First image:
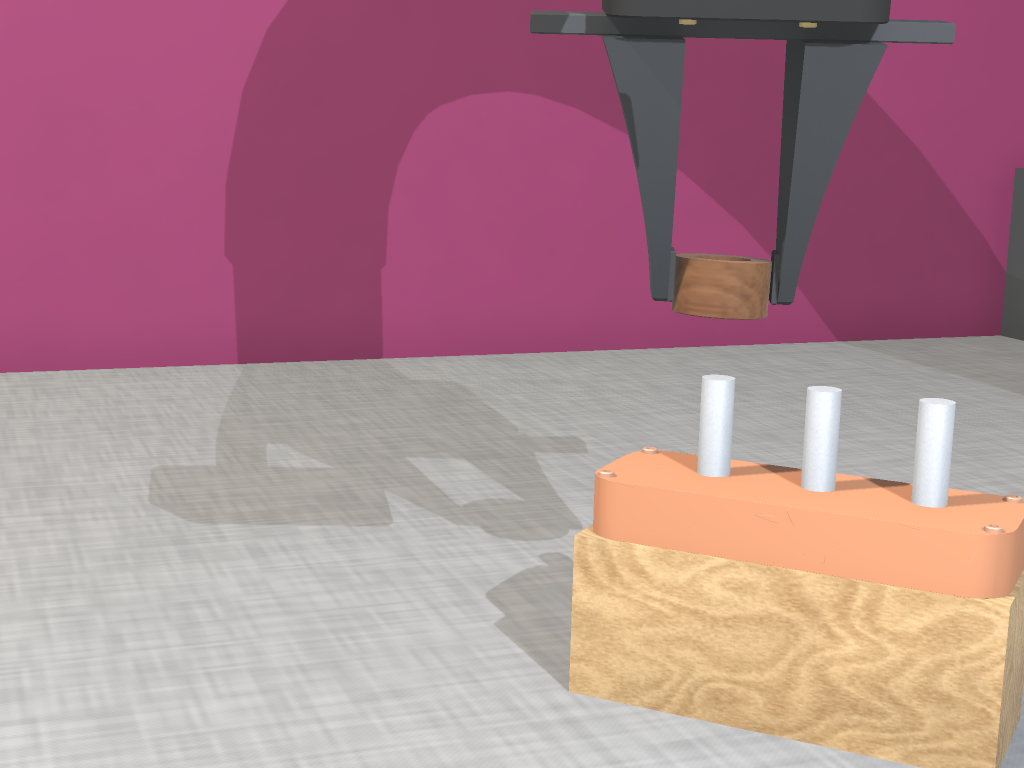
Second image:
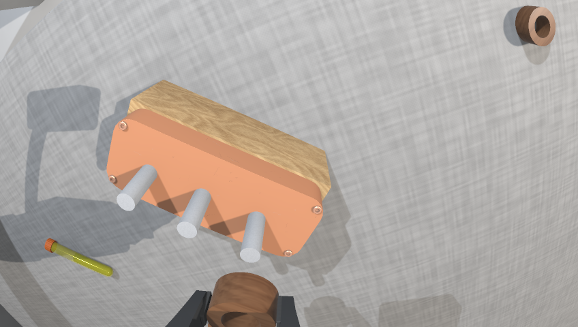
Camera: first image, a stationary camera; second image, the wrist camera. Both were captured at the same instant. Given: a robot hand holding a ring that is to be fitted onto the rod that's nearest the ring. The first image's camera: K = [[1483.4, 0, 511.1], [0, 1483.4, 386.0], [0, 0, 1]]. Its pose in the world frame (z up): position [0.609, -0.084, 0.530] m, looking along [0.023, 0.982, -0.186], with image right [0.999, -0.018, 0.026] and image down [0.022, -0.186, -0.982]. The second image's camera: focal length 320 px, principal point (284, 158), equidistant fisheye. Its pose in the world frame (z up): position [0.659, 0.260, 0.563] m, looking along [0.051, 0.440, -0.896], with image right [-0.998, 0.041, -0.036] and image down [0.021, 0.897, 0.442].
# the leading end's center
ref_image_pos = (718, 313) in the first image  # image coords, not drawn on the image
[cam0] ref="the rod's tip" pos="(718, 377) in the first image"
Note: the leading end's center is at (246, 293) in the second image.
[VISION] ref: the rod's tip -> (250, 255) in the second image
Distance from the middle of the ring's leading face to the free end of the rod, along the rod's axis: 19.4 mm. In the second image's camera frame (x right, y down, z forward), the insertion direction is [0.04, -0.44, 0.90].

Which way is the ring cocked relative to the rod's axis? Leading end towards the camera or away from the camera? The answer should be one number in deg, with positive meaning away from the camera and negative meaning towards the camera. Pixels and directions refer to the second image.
-1.3
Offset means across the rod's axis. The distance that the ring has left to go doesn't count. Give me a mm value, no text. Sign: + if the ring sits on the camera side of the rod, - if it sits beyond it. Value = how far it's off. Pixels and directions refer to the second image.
-6.2
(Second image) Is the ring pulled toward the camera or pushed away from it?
pushed
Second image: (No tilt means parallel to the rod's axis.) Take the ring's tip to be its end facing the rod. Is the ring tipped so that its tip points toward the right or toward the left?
Its tip points toward the right.
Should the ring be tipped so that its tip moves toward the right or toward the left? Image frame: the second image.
Its tip should move toward the left.
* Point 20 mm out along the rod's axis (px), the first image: (722, 314)
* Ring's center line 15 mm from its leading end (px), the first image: (722, 265)
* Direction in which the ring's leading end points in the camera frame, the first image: [-0.06, 0.98, 0.17]
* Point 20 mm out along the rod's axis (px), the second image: (244, 285)
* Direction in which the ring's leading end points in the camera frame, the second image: [0.07, -0.46, 0.89]
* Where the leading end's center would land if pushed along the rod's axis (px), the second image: (251, 264)
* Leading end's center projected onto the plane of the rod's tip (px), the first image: (715, 374)
